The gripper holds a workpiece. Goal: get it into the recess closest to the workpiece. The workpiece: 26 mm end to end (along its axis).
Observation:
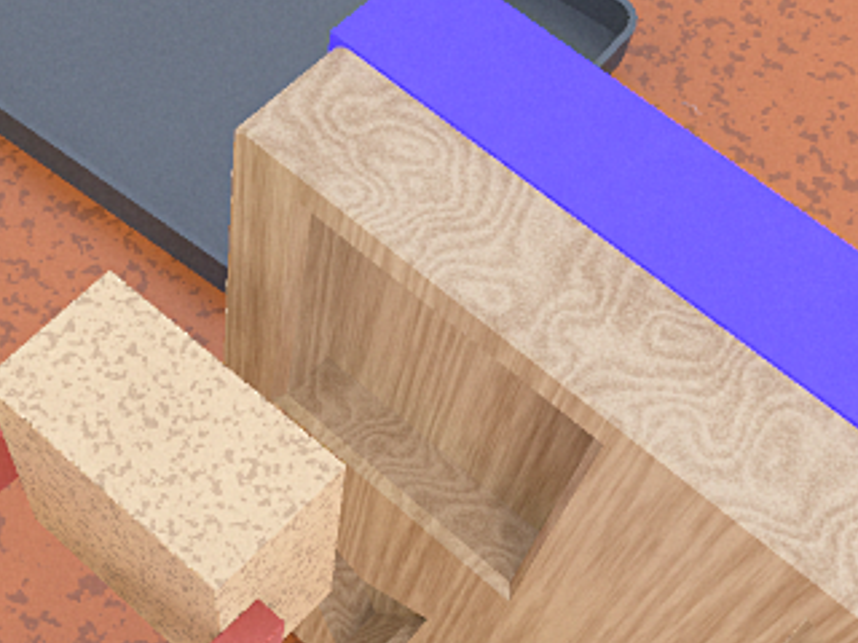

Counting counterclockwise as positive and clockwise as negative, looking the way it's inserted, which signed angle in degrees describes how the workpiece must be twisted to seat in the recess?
-2°

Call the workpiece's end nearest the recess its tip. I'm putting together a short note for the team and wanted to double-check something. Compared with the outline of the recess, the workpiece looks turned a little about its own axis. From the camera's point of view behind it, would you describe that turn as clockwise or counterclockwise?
Counterclockwise

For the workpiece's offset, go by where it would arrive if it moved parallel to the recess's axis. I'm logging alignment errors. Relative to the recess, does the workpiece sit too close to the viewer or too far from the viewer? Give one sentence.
It sits too far from the viewer.

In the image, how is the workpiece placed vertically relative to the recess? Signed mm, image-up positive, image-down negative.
+17.1 mm

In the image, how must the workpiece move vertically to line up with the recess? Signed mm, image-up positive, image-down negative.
-17.1 mm

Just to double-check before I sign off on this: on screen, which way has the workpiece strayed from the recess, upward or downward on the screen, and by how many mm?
Upward, 17.1 mm

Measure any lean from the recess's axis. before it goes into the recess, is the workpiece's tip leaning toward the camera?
yes

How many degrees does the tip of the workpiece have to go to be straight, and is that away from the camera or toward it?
2°, away from the camera

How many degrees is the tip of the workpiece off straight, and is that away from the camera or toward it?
2°, toward the camera
